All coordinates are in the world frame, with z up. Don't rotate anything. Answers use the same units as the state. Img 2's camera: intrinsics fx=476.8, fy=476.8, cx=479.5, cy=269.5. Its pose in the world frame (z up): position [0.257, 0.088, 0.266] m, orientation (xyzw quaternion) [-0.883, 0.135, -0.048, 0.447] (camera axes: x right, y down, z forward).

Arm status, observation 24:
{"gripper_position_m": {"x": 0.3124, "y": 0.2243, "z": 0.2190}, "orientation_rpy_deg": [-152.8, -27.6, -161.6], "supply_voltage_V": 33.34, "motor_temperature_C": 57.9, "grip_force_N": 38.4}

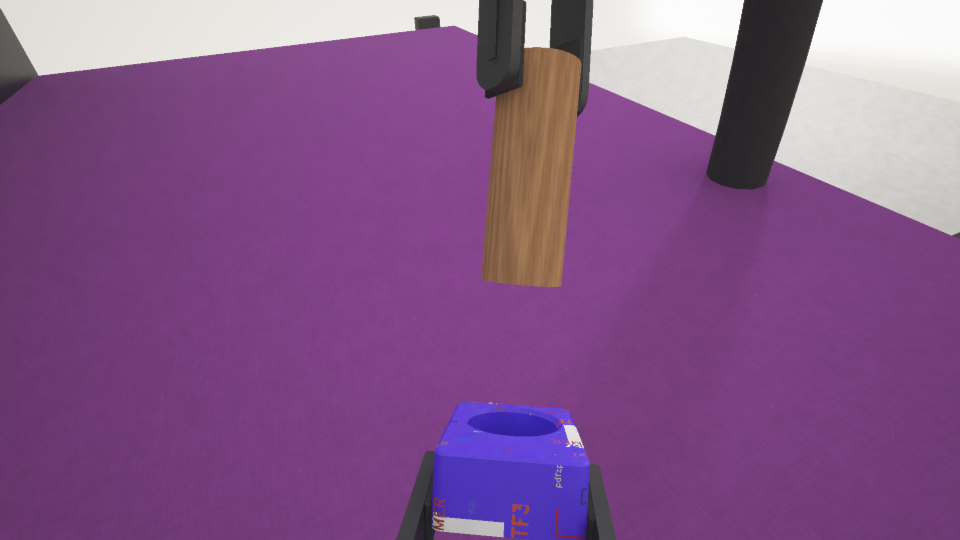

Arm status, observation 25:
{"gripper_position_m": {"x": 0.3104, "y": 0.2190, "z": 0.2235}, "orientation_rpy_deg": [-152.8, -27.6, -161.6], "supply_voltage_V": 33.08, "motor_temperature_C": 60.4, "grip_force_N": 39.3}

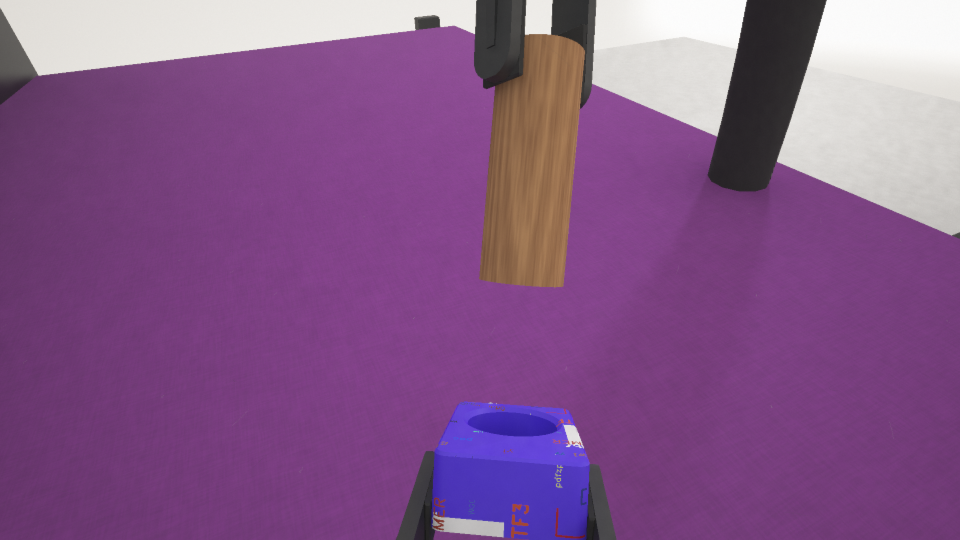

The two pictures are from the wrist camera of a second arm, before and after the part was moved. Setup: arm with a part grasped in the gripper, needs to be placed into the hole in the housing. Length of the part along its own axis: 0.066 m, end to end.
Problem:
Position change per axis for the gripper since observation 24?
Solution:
{"x": -0.0020, "y": -0.0053, "z": 0.0045}
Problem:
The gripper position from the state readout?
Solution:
{"x": 0.3104, "y": 0.2190, "z": 0.2235}
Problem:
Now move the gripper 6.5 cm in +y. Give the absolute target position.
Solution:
{"x": 0.3104, "y": 0.2840, "z": 0.2235}
